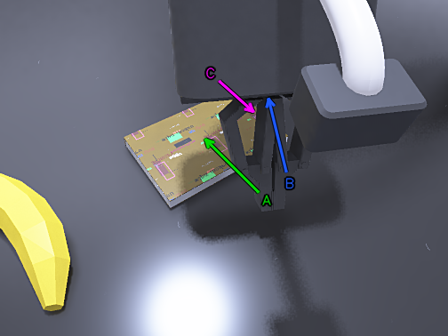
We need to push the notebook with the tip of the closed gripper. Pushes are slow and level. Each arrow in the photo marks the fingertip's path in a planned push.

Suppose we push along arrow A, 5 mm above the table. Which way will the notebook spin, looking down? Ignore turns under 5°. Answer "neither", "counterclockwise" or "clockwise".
neither
